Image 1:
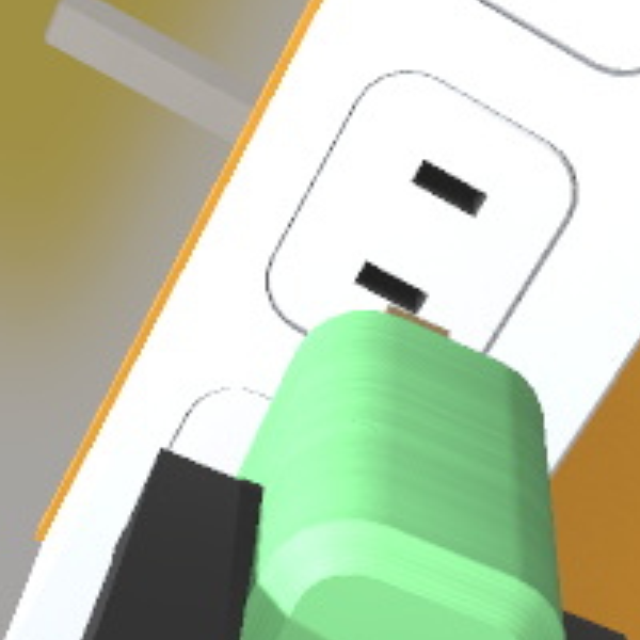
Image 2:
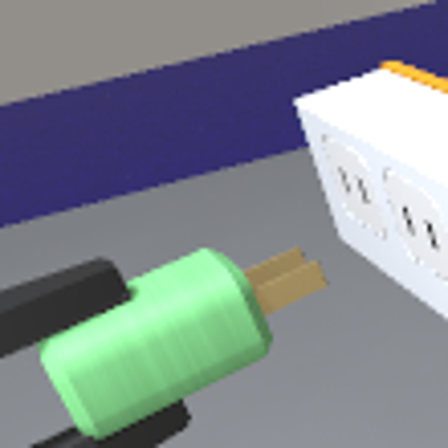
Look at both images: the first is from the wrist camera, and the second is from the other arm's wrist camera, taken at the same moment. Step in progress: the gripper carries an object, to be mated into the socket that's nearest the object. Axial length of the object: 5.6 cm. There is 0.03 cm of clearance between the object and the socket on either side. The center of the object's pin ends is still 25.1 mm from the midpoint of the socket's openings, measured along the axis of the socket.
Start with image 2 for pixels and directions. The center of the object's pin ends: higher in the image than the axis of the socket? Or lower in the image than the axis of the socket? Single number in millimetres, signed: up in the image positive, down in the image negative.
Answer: +2

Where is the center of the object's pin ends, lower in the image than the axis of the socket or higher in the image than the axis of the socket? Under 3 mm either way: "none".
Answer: none

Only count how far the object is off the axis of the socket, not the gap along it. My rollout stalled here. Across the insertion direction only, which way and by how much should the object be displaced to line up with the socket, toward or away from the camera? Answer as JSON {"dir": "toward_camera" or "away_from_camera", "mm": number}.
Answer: {"dir": "toward_camera", "mm": 5}

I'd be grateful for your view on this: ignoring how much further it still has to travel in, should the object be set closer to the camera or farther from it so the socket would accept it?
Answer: closer

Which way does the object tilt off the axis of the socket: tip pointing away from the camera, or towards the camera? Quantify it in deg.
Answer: towards, 1°
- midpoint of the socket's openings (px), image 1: [420, 239]
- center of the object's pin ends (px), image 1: [388, 377]
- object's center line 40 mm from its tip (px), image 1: [376, 602]
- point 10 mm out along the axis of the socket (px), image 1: [417, 274]
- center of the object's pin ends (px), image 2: [313, 265]
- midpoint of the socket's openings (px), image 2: [419, 227]
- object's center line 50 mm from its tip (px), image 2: [86, 371]
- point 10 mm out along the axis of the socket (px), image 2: [381, 244]
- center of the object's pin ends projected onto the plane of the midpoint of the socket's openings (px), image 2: [410, 222]
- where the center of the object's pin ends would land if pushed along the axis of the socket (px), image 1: [398, 278]
